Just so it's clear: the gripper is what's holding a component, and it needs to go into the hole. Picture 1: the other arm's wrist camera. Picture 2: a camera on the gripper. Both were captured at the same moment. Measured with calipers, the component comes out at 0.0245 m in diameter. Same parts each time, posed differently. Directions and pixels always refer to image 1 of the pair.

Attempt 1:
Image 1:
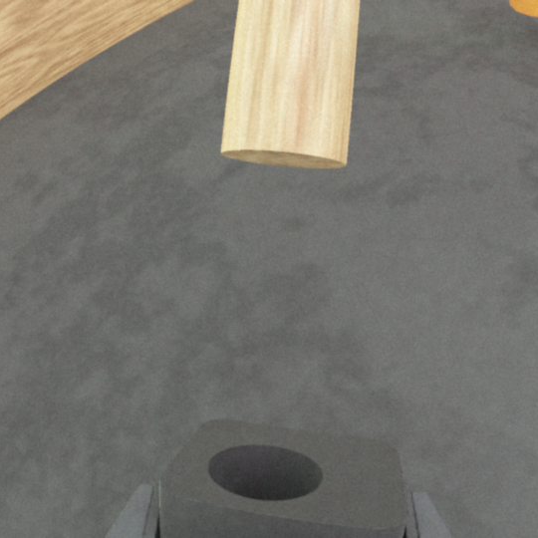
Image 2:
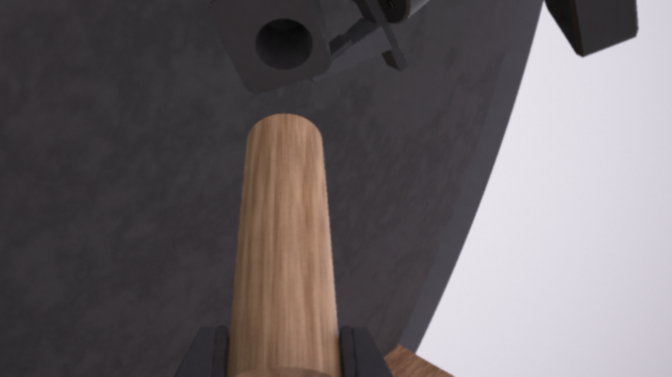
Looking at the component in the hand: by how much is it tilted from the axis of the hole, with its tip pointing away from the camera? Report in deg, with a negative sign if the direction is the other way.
0
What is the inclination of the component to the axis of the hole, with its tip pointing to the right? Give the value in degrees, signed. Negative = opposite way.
0
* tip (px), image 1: [283, 159]

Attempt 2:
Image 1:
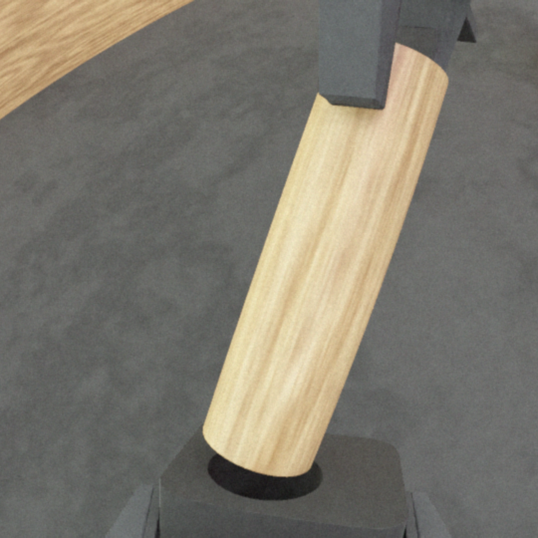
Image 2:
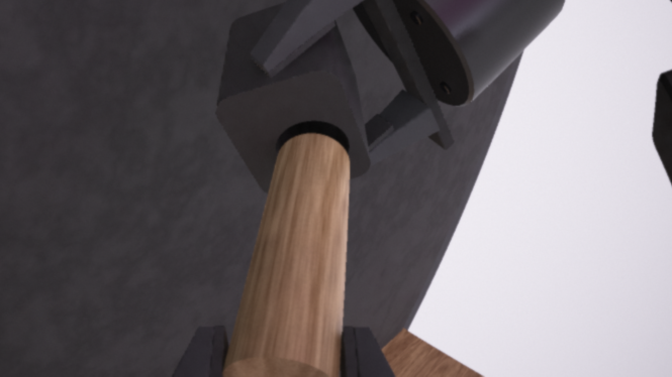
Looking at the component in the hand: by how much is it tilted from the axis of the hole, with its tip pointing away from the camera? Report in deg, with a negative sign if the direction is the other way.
-1
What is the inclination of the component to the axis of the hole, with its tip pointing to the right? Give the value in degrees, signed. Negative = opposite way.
-14
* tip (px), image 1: [258, 444]

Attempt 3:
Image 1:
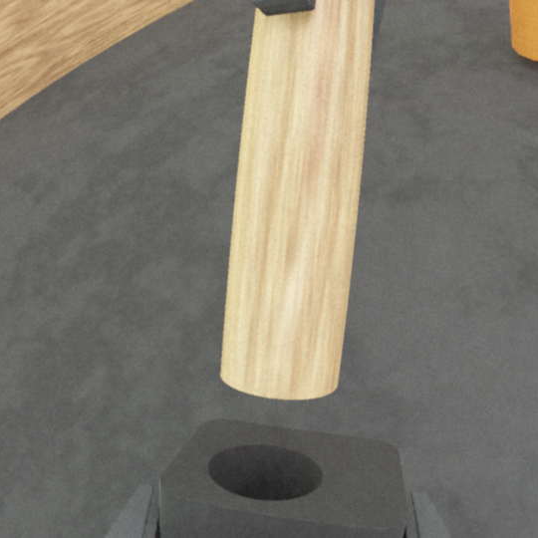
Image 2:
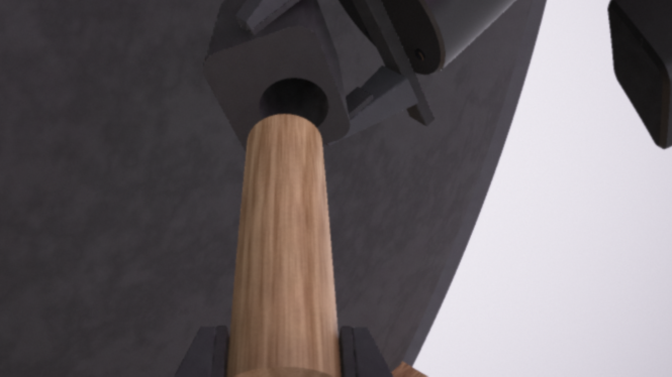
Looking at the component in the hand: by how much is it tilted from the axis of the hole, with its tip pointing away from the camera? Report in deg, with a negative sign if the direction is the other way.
0
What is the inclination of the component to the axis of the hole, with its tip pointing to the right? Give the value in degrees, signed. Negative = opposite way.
0
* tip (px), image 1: [279, 378]

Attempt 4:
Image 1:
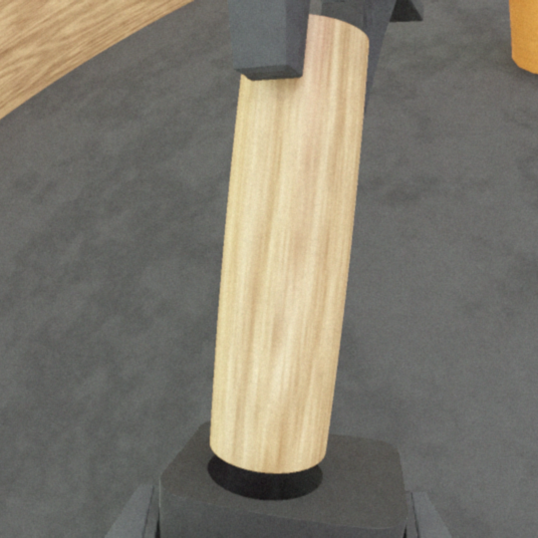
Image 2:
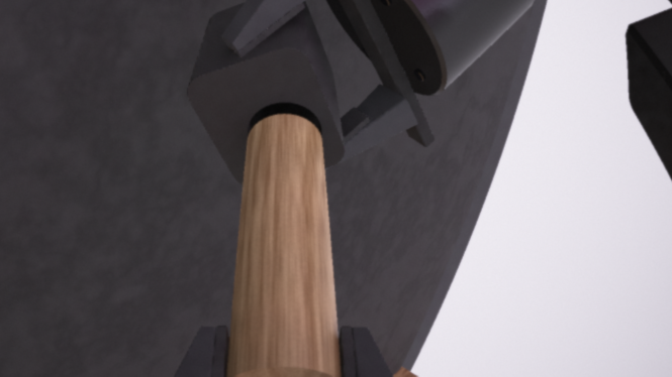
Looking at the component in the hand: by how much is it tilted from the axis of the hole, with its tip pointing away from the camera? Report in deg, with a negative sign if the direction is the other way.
0
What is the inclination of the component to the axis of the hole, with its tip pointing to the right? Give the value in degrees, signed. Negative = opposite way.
0
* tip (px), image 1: [267, 444]
